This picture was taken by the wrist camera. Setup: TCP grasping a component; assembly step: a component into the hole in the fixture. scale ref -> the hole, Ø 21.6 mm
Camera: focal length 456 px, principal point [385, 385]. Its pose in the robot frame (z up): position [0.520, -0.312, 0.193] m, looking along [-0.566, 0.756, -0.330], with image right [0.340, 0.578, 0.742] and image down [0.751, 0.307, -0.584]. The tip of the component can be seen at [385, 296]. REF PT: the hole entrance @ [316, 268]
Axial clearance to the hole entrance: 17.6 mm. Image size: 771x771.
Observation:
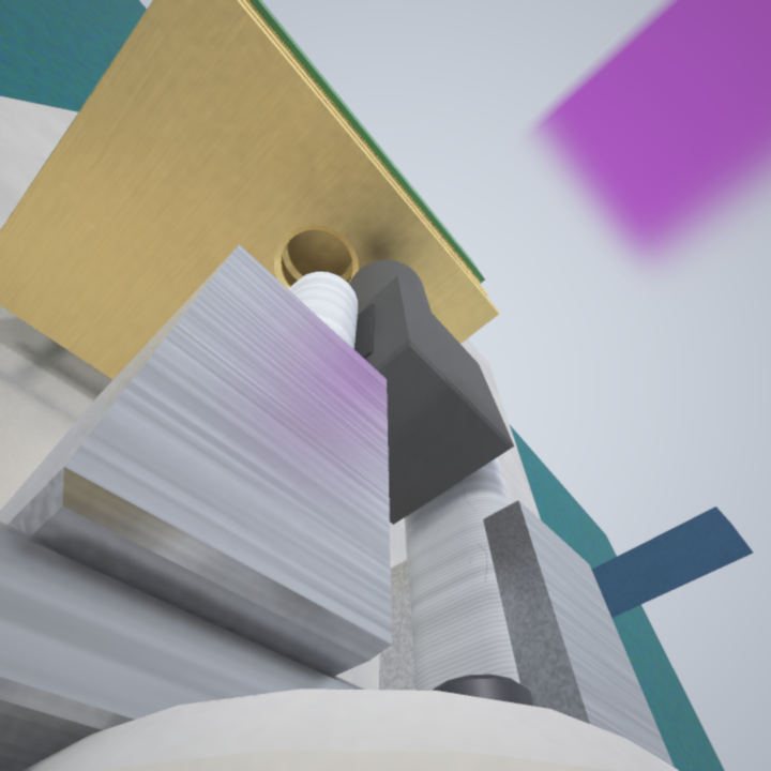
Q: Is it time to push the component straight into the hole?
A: No. Move the component 19.8 mm left and 0.8 mm to the near side. Then slide it straight in.

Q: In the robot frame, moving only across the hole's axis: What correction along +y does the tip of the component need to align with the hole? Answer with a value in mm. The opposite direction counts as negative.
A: -13.4

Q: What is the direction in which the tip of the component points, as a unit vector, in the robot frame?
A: [-0.89, 0.46, 0.00]

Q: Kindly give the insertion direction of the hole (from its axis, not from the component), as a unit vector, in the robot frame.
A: [-0.90, 0.44, 0.00]
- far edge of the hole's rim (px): [316, 302]
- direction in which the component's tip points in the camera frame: [-0.04, -0.52, 0.85]
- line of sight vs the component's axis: 21°
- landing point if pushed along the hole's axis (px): [382, 274]
